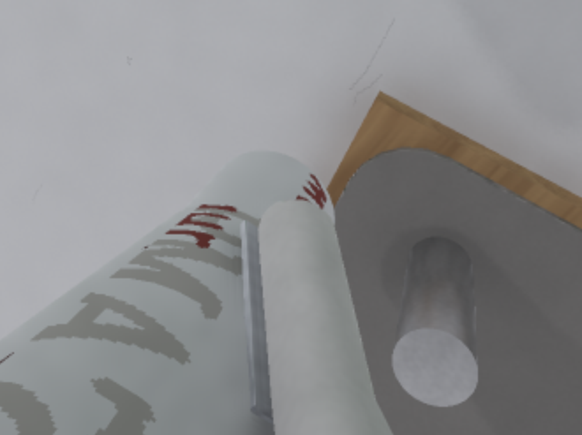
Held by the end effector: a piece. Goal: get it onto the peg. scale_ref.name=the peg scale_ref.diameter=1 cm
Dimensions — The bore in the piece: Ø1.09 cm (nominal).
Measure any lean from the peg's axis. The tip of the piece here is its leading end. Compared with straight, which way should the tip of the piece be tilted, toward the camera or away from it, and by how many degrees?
Away from the camera, 2°
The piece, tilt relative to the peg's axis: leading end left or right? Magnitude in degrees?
Left, 1 degree
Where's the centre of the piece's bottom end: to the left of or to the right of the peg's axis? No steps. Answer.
Left
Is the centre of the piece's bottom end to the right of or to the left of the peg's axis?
Left
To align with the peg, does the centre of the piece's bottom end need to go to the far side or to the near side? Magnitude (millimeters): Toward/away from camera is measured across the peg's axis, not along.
Far side, 11.8 mm
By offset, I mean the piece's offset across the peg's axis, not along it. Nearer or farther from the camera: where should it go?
farther
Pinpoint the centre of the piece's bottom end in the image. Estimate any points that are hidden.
[269, 212]
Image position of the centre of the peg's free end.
[434, 367]
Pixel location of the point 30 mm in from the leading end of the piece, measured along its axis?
[180, 358]
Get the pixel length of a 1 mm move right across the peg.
9.0
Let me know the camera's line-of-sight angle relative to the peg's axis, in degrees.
32 degrees
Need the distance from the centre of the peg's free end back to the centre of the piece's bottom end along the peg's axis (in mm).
1.6 mm
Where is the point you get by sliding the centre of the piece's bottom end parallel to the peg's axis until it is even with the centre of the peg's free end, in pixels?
[273, 207]
